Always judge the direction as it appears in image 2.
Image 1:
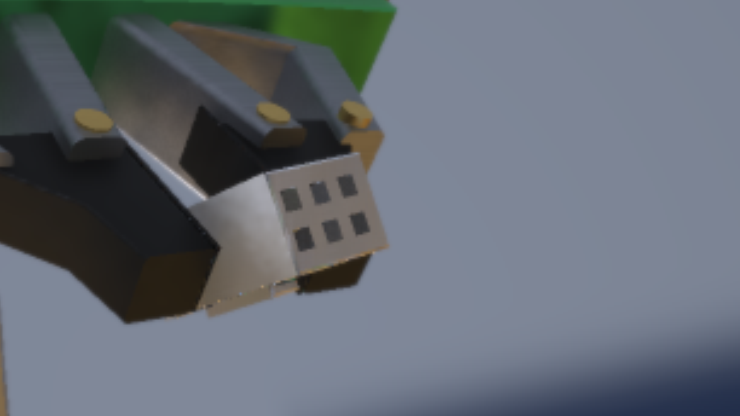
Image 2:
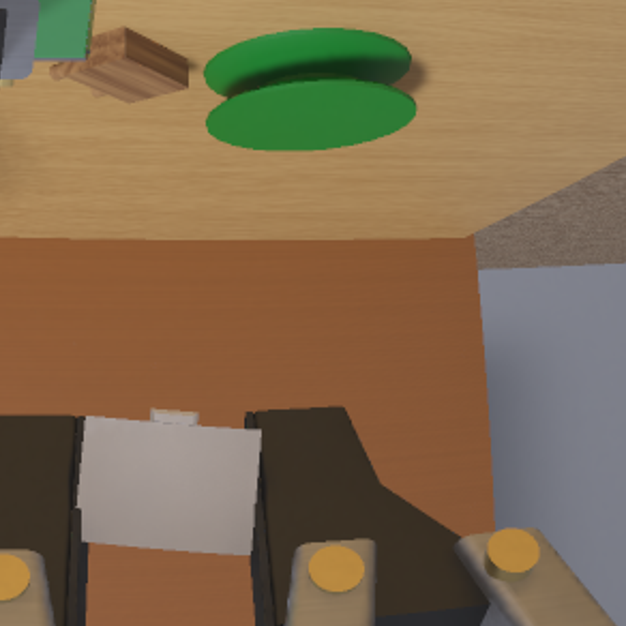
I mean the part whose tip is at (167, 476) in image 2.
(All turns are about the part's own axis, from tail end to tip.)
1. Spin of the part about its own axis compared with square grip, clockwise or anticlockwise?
Clockwise
